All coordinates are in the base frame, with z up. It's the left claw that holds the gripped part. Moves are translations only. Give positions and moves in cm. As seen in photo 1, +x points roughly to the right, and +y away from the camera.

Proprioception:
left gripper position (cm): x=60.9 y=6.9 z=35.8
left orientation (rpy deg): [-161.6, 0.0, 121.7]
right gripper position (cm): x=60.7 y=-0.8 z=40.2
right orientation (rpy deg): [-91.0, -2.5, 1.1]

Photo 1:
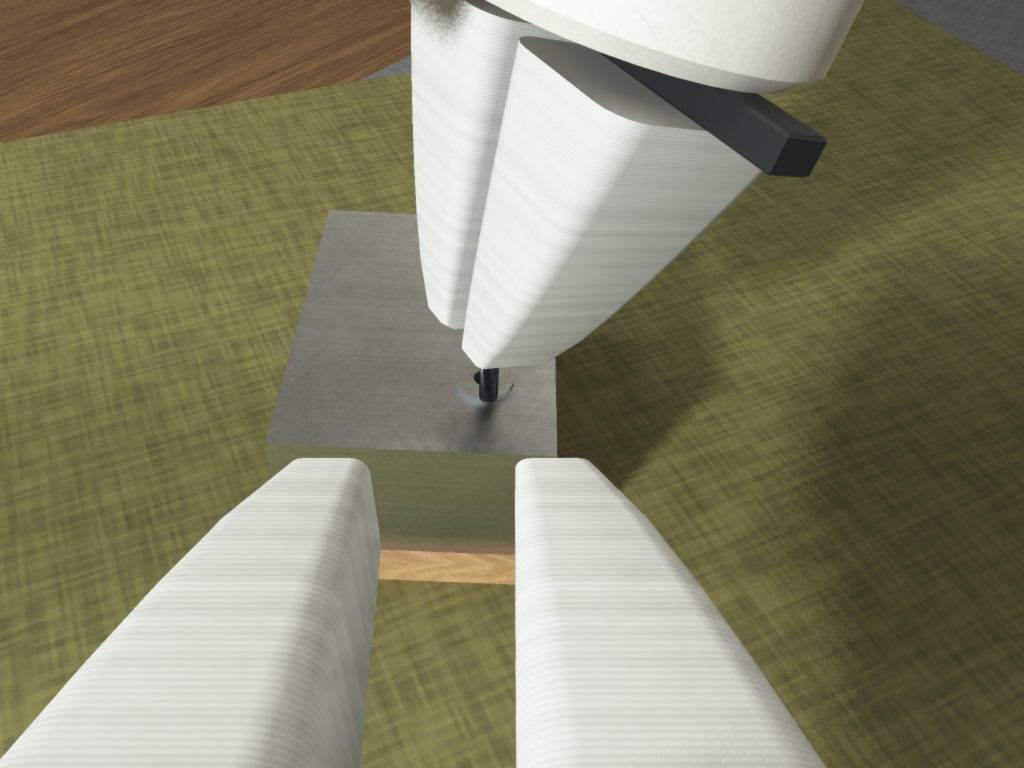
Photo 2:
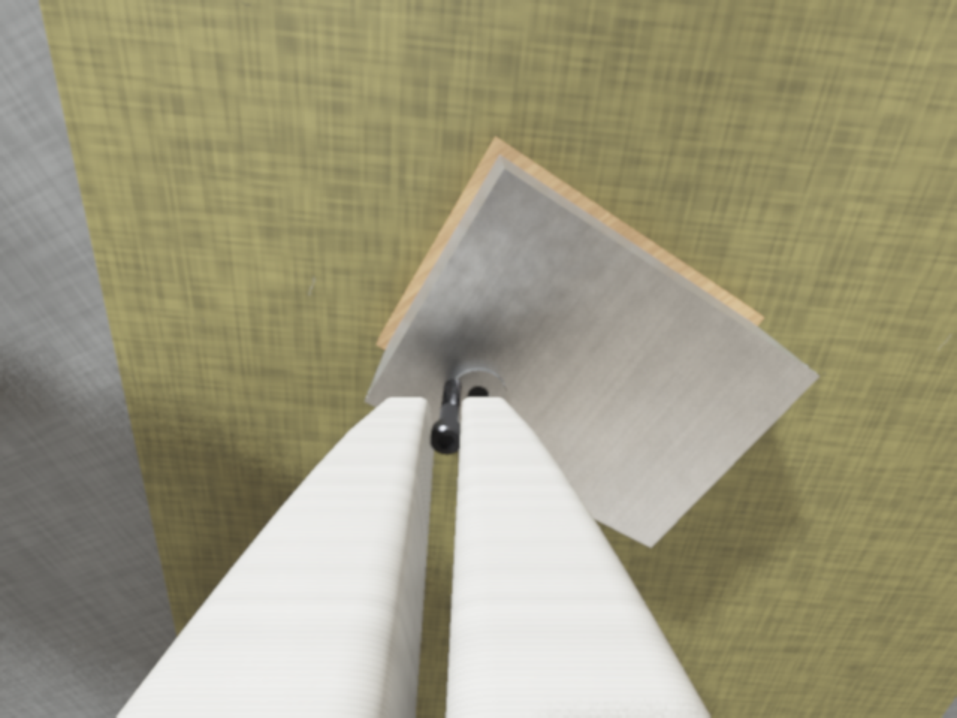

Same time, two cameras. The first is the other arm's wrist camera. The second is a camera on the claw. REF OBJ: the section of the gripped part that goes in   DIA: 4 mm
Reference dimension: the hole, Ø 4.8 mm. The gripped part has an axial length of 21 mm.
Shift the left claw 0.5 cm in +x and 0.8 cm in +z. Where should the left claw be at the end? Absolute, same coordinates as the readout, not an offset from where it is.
x=61.4 y=6.9 z=36.6
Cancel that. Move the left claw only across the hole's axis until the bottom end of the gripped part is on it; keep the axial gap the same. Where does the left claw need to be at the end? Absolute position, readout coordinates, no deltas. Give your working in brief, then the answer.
Now at x=60.9 y=6.9 z=35.8
Move by x=-0.1 y=0.6 z=0.0
x: 60.9 - 0.1 = 60.8
y: 6.9 + 0.6 = 7.5
z: 35.8 + 0.0 = 35.8
Answer: x=60.8 y=7.5 z=35.8
